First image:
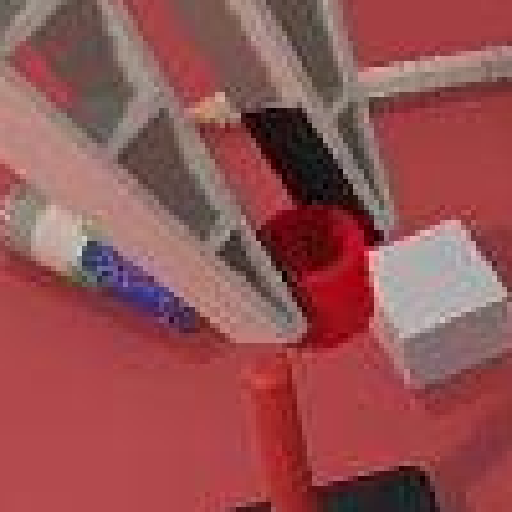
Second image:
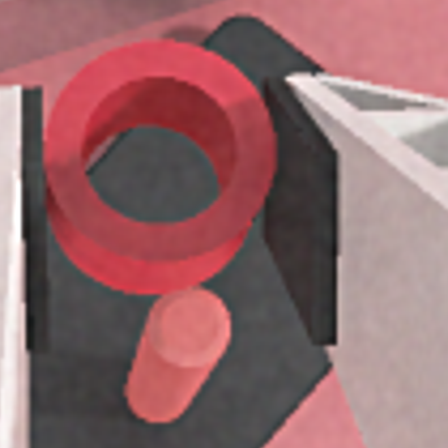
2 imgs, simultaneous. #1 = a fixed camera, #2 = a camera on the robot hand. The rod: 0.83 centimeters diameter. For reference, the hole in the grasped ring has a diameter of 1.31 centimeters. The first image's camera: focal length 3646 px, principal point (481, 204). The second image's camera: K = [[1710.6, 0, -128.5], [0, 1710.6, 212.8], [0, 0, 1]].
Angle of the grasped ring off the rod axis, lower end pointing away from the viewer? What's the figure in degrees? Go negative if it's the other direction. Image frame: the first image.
0
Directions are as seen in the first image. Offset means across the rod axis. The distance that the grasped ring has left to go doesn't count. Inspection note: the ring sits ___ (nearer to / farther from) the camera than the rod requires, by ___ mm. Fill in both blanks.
Nearer to, 4 mm
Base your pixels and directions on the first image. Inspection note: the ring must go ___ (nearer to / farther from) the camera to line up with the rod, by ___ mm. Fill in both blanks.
Farther from, 4 mm
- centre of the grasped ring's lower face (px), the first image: (318, 310)
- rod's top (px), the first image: (266, 364)
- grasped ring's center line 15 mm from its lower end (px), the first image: (307, 249)
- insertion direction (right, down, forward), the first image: [0.09, 0.70, 0.71]
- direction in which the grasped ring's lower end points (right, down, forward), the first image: [0.09, 0.70, 0.71]
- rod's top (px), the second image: (189, 325)
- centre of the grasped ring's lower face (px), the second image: (149, 192)
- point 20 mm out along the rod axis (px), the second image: (206, 290)
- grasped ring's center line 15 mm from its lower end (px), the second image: (158, 152)
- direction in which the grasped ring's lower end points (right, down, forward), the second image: [0.11, 0.22, 0.97]
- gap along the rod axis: 1.5 cm
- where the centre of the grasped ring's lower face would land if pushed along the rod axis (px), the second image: (141, 226)
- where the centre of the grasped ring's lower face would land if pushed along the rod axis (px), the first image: (329, 368)
